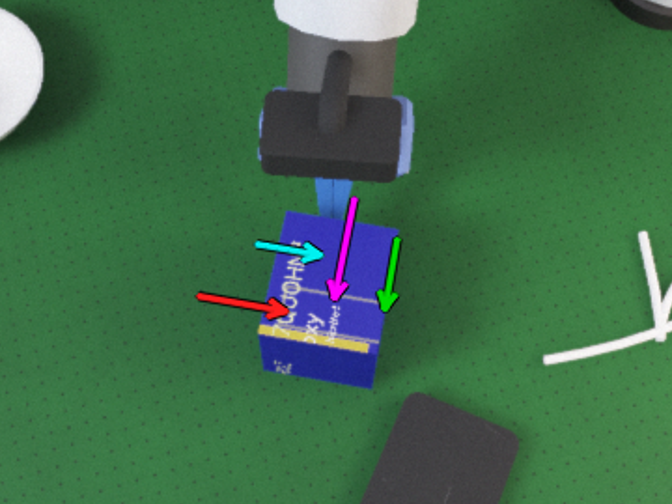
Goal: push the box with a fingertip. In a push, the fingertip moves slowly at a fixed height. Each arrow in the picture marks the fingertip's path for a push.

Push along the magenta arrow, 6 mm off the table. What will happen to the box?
It slides along with almost no turn.
